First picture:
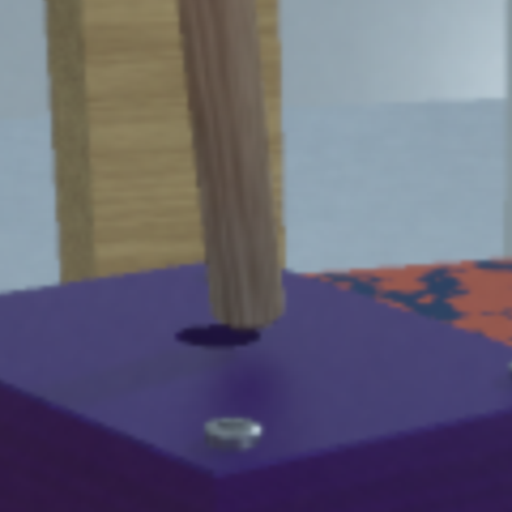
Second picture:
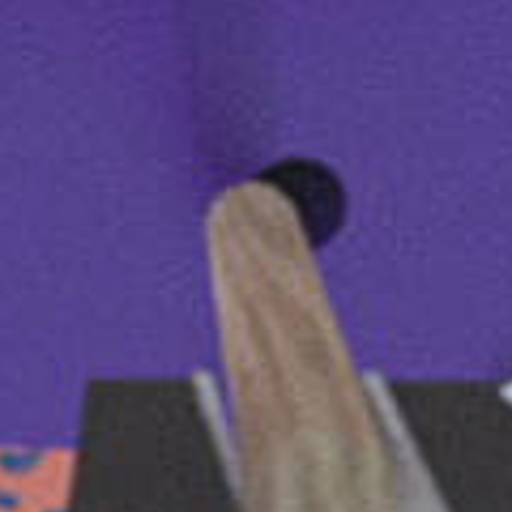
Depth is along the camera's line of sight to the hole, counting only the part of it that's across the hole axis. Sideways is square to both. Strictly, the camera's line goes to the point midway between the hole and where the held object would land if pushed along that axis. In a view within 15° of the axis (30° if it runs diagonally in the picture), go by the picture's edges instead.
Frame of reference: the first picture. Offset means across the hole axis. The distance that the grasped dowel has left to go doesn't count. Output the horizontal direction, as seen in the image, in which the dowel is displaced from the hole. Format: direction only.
right
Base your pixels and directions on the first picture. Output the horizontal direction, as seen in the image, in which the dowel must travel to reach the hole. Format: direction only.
left
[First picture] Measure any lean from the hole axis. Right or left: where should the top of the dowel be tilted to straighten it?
right
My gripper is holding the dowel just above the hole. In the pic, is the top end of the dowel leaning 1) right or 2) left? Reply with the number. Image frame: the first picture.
2
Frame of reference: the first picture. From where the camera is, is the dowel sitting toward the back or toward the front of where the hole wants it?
front
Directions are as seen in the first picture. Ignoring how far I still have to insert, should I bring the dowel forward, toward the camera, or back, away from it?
I should bring it back.
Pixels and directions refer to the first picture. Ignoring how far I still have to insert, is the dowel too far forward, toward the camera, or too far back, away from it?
It's too far forward.
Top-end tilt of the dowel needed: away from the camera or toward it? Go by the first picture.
The top end needs tilting 11° away from the camera.
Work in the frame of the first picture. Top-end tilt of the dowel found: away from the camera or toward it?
The top end is tilted 11° toward the camera.
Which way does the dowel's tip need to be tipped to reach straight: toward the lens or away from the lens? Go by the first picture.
Toward the lens, by 11°.
